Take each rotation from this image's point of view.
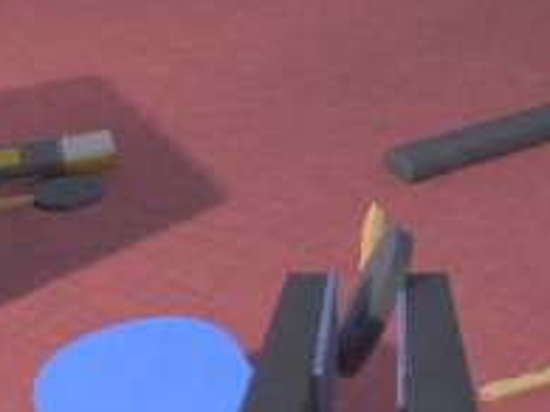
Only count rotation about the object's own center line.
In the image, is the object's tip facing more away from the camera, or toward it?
away

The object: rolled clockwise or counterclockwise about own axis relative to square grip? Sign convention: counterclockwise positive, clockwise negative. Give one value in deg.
-26.9

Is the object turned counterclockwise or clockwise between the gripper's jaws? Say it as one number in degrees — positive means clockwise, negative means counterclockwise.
26.9
